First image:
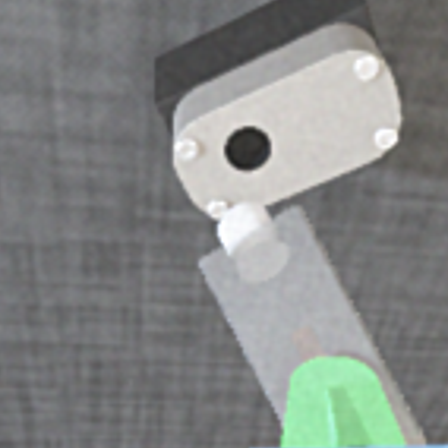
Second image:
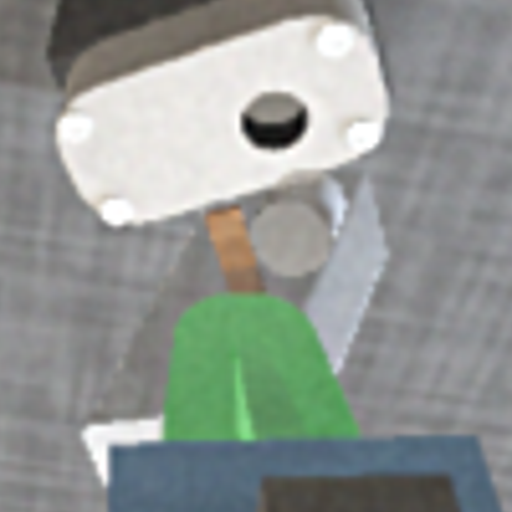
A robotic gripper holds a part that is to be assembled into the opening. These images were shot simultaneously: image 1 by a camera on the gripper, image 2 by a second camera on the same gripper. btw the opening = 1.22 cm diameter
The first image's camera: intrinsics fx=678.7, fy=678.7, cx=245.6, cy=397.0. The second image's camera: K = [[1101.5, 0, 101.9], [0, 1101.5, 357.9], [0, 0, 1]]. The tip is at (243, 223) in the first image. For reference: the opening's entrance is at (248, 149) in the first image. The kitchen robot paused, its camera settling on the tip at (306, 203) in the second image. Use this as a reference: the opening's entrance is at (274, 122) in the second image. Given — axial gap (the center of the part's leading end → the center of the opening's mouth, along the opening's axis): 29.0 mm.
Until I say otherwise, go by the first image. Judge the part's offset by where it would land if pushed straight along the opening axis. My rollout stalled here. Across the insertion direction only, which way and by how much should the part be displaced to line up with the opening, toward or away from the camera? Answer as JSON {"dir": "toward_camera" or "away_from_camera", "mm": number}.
{"dir": "toward_camera", "mm": 2.2}
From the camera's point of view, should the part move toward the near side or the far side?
Toward the near side.
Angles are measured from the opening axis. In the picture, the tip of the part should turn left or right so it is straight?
right
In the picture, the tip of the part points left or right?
left
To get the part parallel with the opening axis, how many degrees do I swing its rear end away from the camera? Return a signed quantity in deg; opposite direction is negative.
-11
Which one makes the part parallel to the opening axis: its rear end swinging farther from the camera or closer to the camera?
Closer
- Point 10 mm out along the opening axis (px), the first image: (251, 169)
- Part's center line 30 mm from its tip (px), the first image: (293, 317)
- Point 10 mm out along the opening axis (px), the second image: (276, 152)
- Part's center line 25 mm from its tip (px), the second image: (271, 277)
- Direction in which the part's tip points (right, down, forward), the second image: [0.34, -0.52, 0.78]
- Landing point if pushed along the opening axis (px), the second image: (297, 109)
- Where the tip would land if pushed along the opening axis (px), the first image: (233, 160)
